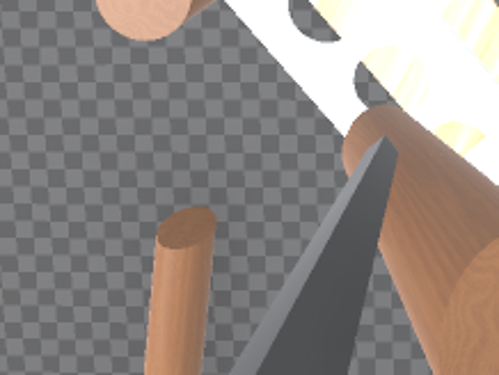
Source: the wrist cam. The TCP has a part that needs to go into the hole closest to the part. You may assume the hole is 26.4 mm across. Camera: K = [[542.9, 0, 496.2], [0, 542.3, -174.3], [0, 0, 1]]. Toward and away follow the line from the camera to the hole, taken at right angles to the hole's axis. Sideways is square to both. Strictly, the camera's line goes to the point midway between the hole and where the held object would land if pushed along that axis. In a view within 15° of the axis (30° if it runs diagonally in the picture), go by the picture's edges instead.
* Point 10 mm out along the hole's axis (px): [383, 101]
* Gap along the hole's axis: 23.3 mm

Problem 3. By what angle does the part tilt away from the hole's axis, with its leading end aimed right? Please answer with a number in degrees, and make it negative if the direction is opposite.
-13
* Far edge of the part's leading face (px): [369, 189]
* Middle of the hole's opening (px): [389, 84]
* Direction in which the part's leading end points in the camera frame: [-0.36, 0.30, 0.88]

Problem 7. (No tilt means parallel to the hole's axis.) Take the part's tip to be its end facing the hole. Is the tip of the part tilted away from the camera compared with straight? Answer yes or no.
yes

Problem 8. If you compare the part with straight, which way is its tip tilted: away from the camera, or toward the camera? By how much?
Away from the camera, 28 degrees
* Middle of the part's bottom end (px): [380, 146]
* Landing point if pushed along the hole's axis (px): [396, 102]
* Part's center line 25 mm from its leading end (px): [397, 167]

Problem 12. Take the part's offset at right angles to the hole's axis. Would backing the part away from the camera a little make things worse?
Yes

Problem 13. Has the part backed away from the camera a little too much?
Yes
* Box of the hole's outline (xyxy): [351, 47, 428, 121]
